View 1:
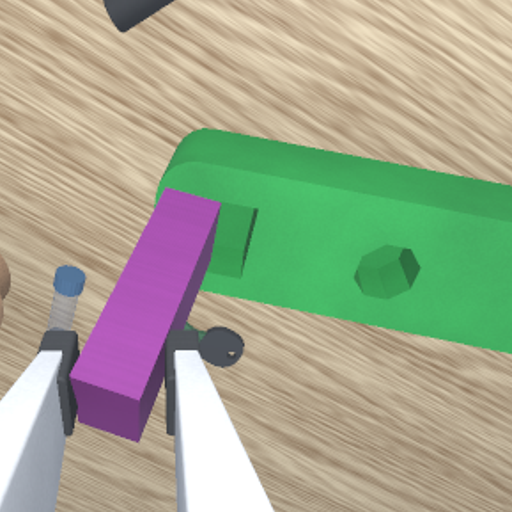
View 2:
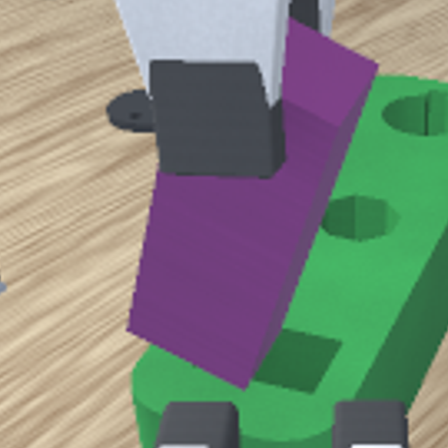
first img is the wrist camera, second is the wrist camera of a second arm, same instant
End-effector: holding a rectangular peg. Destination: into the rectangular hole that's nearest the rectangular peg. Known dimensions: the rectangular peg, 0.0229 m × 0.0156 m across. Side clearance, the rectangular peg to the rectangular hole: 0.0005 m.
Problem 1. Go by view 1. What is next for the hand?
Tilt the rectangular peg's tail end 6.7° right and 20.0° towards the camera, pivoting on its tip. Move the rectangular peg 11 mm right and 7 mm away from the camera. Then slide it straight in.
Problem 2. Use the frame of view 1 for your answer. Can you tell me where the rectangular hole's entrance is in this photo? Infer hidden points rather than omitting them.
[222, 240]
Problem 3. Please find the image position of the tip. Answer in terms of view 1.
[189, 226]
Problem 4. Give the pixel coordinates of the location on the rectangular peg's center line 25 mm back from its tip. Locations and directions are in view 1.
[160, 291]
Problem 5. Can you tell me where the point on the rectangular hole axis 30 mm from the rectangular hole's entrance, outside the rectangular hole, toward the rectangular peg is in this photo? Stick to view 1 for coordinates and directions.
[213, 290]
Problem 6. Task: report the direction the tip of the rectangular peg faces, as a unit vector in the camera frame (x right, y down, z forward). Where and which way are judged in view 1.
[0.32, -0.79, 0.52]
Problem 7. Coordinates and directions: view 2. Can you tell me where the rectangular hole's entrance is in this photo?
[269, 353]
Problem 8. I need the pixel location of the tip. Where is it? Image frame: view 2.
[205, 331]
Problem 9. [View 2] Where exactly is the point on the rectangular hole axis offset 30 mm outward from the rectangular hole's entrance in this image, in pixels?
[260, 215]
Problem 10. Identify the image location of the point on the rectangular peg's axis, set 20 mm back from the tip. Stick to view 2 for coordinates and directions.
[226, 257]
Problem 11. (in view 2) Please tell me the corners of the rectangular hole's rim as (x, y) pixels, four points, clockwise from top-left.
[228, 315], [343, 341], [313, 394], [192, 366]
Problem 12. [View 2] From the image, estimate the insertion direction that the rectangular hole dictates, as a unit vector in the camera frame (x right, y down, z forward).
[-0.03, 0.73, 0.68]
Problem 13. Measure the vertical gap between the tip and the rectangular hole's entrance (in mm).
11
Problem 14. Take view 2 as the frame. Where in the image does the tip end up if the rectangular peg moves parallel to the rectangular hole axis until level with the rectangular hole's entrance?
[210, 378]
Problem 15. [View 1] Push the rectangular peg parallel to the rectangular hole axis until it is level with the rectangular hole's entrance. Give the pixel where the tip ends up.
[194, 211]
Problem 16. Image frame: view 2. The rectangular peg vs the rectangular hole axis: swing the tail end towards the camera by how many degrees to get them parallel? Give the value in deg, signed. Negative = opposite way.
-15.8
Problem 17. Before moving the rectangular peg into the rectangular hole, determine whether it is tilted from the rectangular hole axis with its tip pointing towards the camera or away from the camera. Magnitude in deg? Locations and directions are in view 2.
15.8° away
